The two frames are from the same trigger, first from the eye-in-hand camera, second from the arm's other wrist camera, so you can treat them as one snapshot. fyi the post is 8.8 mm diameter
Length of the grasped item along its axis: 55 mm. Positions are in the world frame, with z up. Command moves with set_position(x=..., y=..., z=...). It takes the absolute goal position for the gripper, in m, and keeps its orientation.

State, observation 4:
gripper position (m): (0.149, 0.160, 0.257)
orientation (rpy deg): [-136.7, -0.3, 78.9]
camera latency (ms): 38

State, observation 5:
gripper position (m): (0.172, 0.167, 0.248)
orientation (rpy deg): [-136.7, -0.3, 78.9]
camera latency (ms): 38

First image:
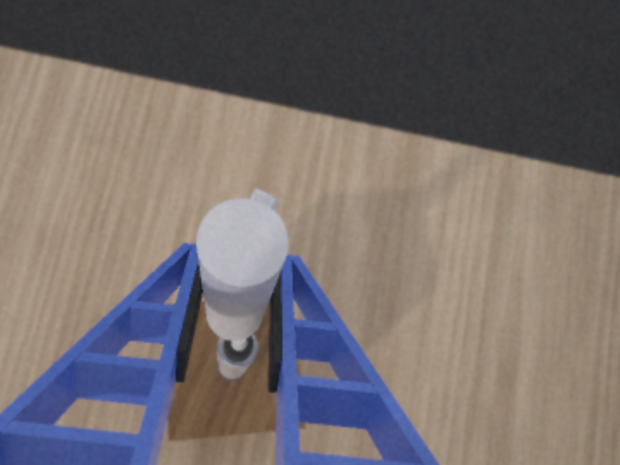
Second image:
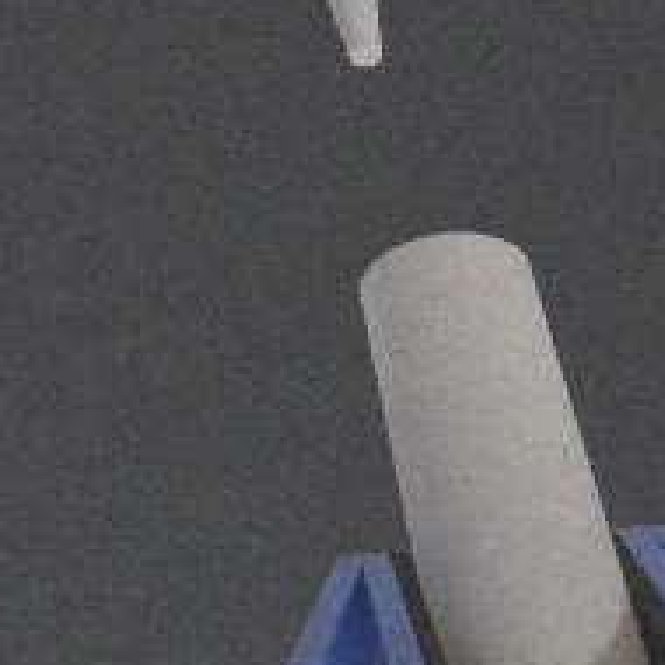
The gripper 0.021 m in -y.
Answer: set_position(x=0.172, y=0.146, z=0.248)
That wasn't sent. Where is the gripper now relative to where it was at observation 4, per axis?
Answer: (0.023, 0.007, -0.009)
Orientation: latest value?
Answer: [-136.7, -0.3, 78.9]
